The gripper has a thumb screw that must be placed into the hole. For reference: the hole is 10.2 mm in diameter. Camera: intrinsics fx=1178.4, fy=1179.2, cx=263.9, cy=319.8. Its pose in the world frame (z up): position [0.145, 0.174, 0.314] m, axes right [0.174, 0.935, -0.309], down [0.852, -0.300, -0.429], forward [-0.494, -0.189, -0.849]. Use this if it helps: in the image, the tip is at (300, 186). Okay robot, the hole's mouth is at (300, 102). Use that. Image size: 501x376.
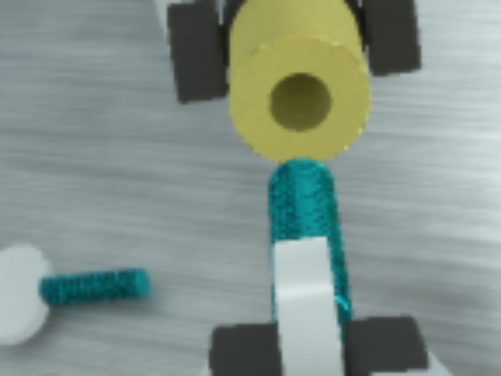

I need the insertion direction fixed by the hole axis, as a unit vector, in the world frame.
[-0.90, 0.00, -0.44]
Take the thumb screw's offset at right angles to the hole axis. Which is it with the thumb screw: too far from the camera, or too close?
Too far from the camera, 2.1 mm.
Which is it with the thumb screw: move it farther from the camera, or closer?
Move it closer to the camera, 2.1 mm.
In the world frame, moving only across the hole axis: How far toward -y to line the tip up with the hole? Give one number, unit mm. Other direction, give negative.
-1.6
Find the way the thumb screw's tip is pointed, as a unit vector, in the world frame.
[-0.90, 0.00, -0.44]
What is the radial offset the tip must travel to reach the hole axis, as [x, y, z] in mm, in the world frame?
[-0.8, 1.6, 1.5]
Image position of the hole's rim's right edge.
(331, 99)
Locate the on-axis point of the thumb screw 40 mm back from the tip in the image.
(315, 349)
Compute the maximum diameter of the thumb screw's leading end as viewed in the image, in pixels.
66 px
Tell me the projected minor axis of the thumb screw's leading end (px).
58 px
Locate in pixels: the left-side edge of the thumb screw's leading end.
(268, 189)
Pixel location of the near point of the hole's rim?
(297, 73)
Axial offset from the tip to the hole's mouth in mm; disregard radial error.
24.1 mm
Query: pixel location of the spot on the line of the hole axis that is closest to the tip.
(307, 173)
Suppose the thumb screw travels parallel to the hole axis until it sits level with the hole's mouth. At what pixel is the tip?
(294, 115)
